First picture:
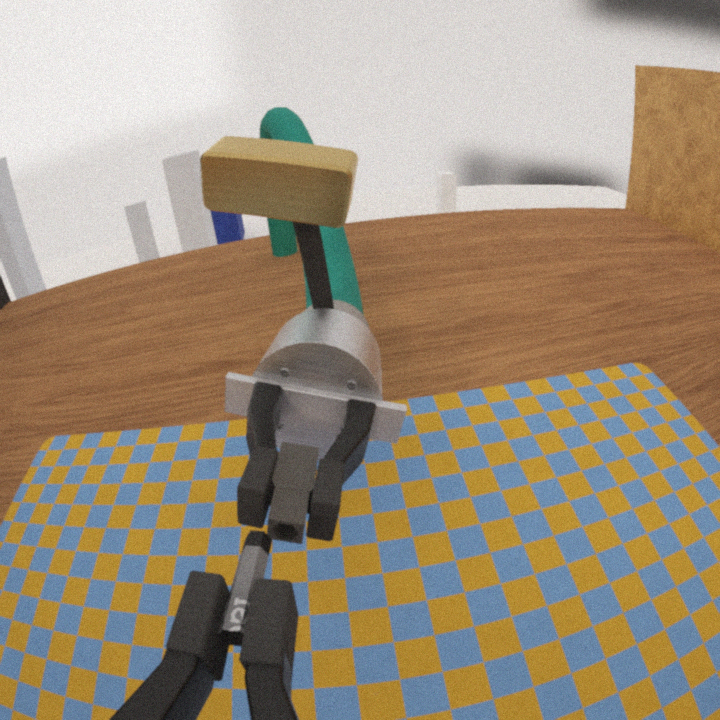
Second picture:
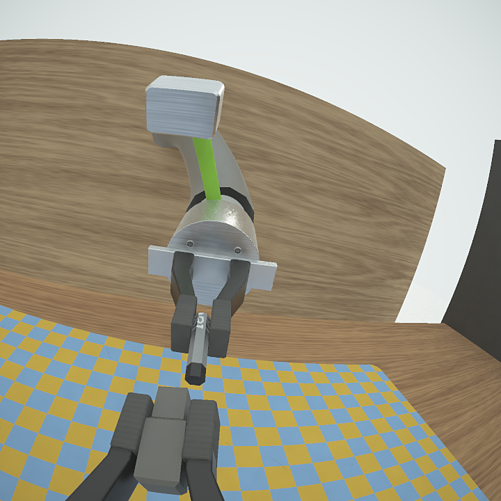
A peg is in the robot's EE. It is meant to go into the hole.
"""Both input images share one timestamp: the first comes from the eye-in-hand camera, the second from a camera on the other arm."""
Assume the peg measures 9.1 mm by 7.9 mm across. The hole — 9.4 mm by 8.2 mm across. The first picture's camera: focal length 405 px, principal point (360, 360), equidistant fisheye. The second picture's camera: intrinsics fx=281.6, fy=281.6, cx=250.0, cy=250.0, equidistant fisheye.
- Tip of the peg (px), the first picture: (258, 539)
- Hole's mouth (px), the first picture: (285, 531)
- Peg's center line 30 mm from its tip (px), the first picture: (240, 610)
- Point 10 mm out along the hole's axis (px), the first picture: (281, 554)
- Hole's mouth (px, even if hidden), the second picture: (175, 394)
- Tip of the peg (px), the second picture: (194, 380)
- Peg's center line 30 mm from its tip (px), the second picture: (200, 331)
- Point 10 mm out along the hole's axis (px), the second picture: (178, 376)
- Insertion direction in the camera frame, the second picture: [0.04, 0.44, -0.90]
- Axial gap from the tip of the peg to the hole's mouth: 6.7 mm
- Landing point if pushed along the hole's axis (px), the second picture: (193, 392)
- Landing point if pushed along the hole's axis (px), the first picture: (262, 524)
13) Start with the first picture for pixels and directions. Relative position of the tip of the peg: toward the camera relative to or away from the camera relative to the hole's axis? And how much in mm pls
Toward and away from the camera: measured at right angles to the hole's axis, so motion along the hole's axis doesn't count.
Toward, 1.0 mm
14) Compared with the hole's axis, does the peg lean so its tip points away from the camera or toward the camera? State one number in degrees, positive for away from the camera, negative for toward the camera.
6
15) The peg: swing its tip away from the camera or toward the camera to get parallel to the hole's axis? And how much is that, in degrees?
Toward, 6°
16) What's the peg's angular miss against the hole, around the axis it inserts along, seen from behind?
10 degrees counterclockwise
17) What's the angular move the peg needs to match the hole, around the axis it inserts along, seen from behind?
10 degrees clockwise
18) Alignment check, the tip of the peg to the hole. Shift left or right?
Right
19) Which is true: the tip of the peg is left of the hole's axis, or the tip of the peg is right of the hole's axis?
Left
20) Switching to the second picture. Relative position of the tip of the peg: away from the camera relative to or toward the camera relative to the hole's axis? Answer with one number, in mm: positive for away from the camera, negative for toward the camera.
-3.6
